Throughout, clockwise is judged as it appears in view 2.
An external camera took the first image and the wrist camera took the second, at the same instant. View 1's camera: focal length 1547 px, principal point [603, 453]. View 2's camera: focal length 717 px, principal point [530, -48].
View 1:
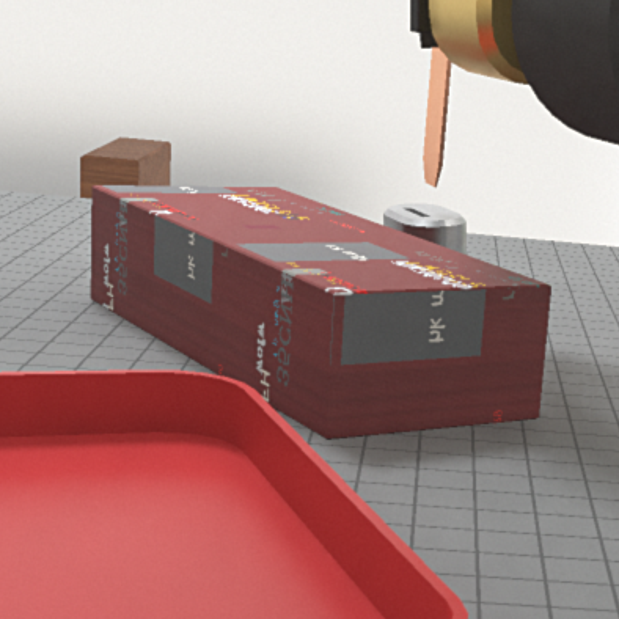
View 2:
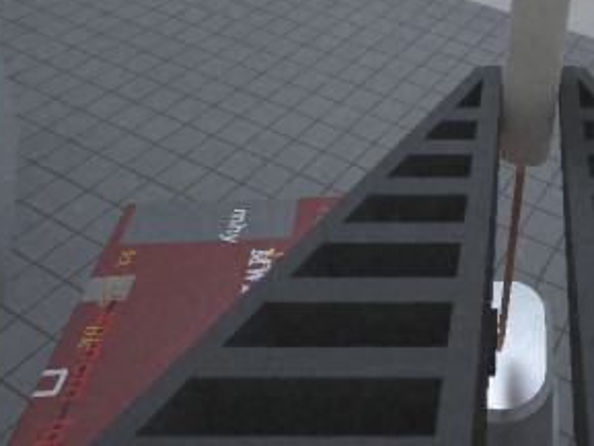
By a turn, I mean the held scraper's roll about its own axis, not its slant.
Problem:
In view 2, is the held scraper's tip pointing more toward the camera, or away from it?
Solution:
away

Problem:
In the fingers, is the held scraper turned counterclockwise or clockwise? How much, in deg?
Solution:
4 deg clockwise
